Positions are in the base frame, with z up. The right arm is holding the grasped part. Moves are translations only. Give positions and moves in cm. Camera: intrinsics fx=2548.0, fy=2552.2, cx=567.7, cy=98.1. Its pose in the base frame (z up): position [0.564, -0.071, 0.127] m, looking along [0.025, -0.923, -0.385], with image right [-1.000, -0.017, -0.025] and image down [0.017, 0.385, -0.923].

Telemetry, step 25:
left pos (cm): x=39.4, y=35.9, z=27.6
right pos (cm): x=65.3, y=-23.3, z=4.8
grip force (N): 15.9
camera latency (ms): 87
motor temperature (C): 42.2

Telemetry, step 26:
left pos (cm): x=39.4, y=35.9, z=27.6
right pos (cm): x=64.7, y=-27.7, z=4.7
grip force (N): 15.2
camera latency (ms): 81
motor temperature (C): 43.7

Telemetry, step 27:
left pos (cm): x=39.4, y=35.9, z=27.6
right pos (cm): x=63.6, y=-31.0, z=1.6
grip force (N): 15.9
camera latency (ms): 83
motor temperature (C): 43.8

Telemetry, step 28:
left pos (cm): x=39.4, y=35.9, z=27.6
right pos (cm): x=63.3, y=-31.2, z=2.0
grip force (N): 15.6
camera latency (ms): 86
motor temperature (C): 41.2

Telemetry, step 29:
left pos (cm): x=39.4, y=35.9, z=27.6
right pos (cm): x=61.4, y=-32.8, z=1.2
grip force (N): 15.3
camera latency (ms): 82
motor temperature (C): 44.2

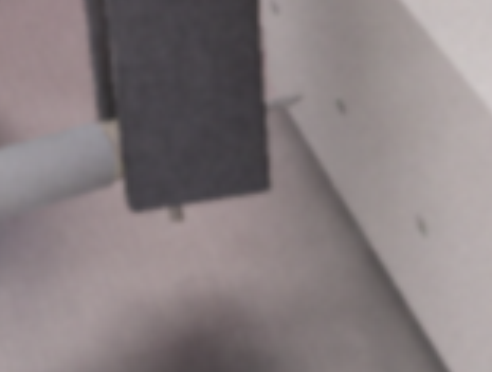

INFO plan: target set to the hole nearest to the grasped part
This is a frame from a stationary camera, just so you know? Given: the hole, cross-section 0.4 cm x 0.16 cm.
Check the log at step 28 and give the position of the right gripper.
x=63.3, y=-31.2, z=2.0

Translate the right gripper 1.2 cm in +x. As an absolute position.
x=62.6, y=-32.8, z=1.2
